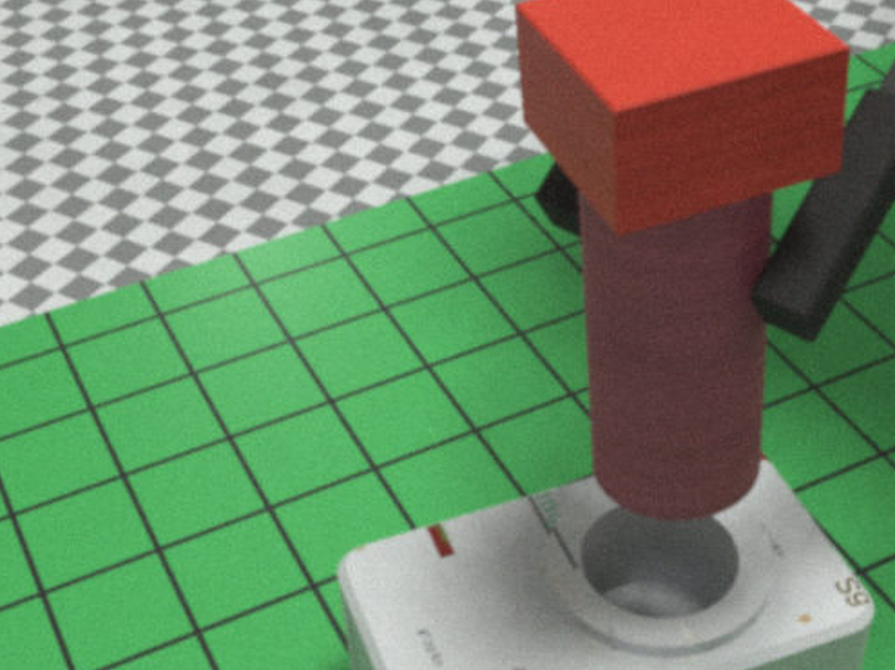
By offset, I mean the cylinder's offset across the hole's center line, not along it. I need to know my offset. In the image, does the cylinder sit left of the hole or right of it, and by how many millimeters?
Right of it, 1.7 mm
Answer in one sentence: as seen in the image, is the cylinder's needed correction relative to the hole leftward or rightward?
Its needed correction is leftward.
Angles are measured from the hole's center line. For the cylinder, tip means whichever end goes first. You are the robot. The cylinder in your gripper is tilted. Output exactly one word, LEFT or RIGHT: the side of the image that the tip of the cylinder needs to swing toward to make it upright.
LEFT
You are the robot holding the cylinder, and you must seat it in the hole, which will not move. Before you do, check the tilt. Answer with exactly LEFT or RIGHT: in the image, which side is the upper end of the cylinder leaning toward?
LEFT
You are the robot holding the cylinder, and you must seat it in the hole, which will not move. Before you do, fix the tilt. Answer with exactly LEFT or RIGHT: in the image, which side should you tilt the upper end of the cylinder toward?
RIGHT
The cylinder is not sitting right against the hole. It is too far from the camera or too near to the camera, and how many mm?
Too near to the camera, by 1.8 mm.
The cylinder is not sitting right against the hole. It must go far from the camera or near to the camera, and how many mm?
Far from the camera, by 1.8 mm.
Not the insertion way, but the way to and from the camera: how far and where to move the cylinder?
1.8 mm farther from the camera
